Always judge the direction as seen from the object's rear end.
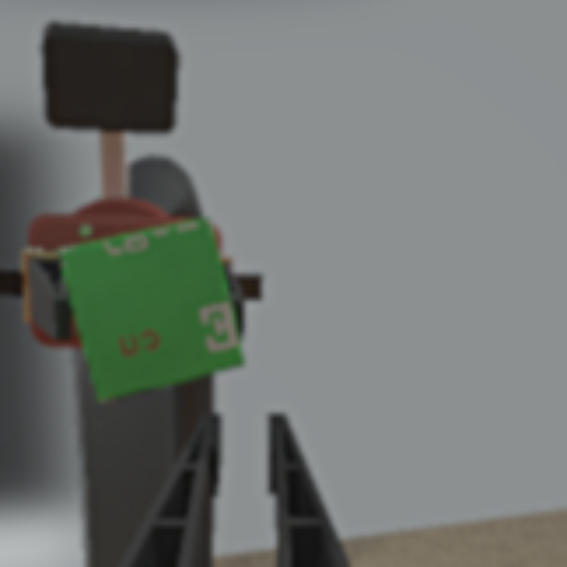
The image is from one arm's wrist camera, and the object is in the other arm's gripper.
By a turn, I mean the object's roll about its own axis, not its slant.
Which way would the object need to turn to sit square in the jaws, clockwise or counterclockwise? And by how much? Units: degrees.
14° counterclockwise
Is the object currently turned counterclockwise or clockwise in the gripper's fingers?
Clockwise
